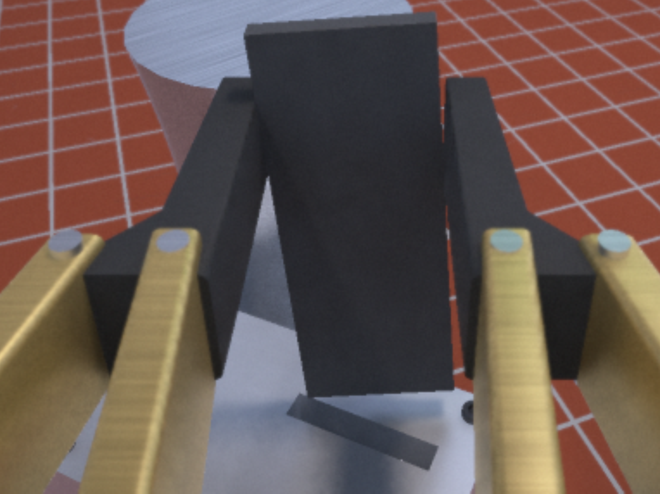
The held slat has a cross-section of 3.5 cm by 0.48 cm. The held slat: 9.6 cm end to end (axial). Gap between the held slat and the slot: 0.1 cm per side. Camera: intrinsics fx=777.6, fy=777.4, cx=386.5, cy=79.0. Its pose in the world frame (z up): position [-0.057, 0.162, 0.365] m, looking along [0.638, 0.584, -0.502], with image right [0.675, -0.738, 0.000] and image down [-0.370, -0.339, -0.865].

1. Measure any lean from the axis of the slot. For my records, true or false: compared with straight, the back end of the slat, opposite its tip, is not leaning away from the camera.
False
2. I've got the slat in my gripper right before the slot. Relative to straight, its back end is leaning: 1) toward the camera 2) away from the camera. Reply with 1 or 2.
2
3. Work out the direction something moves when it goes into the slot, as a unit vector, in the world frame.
[0.00, 0.00, -1.00]
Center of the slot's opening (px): (360, 430)
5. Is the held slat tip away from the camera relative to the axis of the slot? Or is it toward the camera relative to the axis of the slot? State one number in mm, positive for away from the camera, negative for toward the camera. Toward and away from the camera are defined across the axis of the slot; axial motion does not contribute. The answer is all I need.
7
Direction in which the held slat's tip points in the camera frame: [0.07, 0.88, 0.47]
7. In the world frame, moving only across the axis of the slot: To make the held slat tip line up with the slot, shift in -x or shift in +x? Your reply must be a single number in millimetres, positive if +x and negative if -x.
-8
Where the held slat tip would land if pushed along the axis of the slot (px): (381, 405)
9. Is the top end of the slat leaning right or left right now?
Left
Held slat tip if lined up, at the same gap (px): (360, 411)
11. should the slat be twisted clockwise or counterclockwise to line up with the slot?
clockwise
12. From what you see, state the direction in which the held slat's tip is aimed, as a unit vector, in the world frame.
[0.03, -0.08, -1.00]
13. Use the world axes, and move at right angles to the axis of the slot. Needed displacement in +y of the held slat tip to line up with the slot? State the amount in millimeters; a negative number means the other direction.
-1
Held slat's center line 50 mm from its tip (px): (362, 222)
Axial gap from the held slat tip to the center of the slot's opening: 7 mm
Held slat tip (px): (380, 386)
